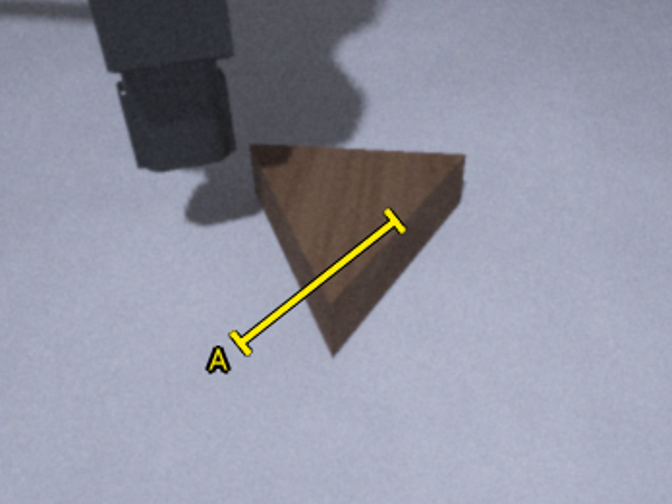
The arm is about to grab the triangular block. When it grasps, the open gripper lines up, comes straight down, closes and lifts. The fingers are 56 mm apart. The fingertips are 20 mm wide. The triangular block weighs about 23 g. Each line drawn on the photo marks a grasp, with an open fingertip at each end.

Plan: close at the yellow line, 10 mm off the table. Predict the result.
A finger hits the triangular block on the way in.
